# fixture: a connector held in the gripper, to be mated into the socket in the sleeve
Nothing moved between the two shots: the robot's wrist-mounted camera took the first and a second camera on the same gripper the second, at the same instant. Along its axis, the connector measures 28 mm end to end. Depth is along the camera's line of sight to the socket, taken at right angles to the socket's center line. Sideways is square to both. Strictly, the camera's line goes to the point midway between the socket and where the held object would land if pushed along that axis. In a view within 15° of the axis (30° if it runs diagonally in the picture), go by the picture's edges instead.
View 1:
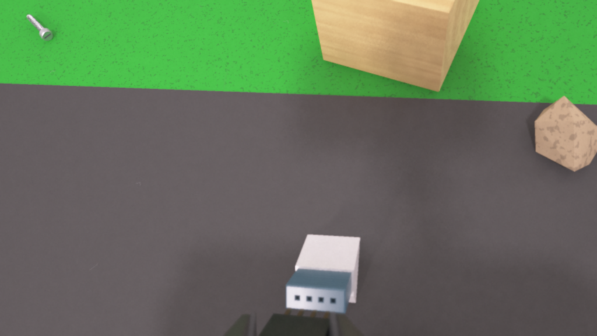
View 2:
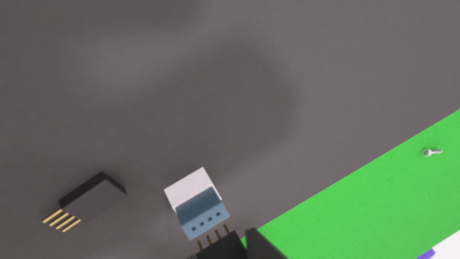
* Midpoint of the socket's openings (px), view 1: (315, 299)
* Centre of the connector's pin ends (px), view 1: (308, 311)
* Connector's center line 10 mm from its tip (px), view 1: (301, 326)
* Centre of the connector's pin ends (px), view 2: (211, 233)
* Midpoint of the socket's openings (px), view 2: (206, 221)
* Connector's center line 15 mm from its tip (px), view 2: (222, 256)
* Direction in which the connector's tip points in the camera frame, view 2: [-0.27, -0.23, 0.94]
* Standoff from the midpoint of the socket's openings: 9.1 mm
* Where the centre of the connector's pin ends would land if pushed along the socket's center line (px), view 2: (206, 221)
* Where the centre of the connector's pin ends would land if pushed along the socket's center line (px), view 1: (314, 299)
